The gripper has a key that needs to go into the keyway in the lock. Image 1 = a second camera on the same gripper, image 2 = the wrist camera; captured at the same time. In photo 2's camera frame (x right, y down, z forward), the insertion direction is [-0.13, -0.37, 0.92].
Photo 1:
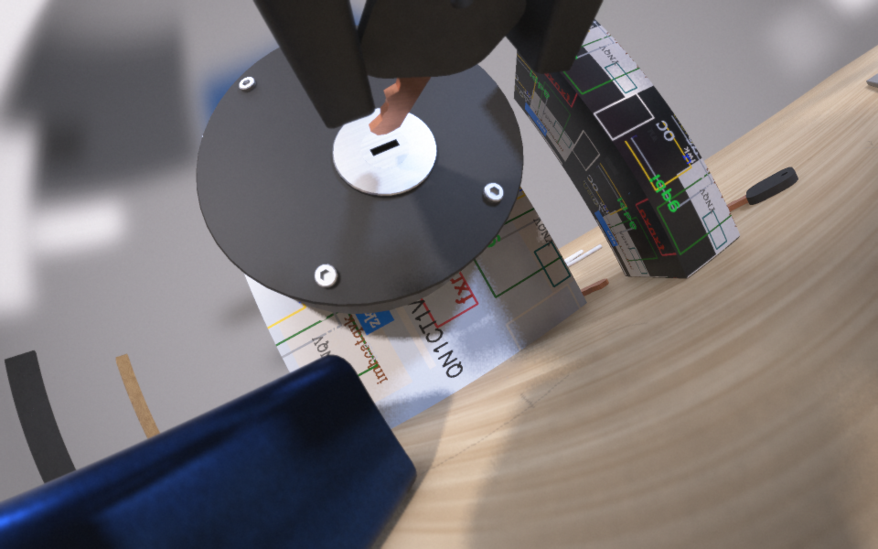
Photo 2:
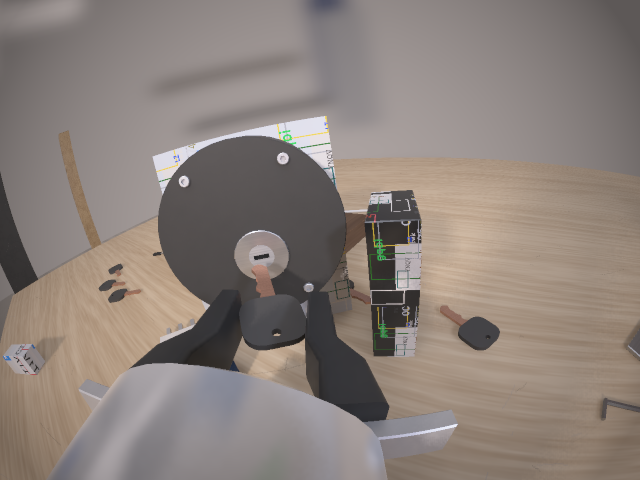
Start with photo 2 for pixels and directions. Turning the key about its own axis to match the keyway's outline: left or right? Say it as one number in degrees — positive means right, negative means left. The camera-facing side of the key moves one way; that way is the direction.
-9
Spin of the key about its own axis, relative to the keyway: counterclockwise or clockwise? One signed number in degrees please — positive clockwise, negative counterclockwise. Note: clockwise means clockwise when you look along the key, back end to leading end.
+9
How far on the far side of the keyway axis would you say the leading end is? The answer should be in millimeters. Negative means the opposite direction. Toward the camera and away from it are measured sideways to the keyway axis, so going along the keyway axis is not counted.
+1
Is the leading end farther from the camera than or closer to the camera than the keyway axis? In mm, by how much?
farther, 1 mm
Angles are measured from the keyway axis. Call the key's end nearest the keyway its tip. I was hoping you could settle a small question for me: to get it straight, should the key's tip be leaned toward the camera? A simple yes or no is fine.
No
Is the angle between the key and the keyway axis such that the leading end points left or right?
left
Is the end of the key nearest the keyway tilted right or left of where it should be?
left
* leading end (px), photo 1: (381, 131)
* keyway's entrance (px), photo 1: (384, 147)
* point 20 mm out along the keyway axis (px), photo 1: (386, 105)
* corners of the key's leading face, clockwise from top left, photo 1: (375, 128), (384, 127), (386, 134), (377, 135)
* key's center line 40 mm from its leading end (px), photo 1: (439, 25)
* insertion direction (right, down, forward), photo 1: [-0.17, 0.18, 0.97]
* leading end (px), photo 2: (258, 266)
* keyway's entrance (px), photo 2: (261, 256)
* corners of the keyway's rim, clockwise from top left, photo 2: (253, 256), (268, 253), (269, 257), (254, 260)
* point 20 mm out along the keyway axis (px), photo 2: (259, 274)
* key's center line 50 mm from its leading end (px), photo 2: (278, 339)
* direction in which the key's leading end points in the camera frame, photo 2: [-0.32, -0.48, 0.82]
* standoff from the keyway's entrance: 10 mm
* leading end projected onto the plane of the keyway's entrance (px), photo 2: (259, 257)
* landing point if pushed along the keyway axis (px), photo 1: (380, 150)
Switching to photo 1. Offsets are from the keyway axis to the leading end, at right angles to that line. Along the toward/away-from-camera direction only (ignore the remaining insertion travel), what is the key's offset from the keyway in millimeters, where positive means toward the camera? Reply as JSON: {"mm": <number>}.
{"mm": 1}
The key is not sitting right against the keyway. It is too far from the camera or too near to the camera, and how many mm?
Too near to the camera, by 1 mm.
